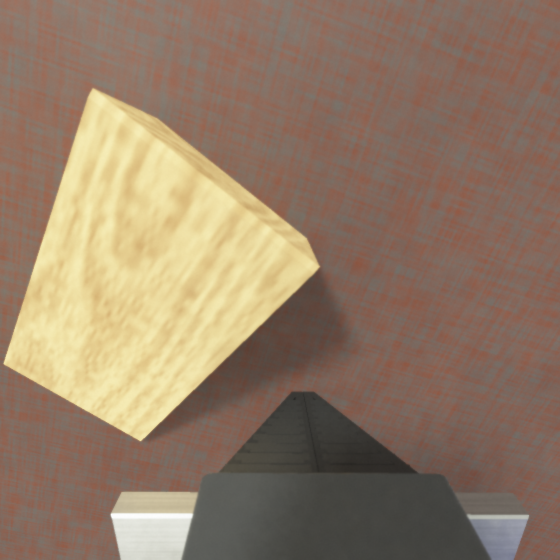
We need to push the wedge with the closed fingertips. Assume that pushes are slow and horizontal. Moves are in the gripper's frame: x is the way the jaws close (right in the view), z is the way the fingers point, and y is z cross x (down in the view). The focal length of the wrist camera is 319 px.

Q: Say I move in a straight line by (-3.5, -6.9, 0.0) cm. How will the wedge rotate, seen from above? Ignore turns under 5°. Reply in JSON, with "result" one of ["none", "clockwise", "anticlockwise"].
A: {"result": "anticlockwise"}

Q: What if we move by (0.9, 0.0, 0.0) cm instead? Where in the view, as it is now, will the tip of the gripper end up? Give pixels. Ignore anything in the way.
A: (327, 398)

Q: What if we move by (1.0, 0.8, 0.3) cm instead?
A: (328, 411)
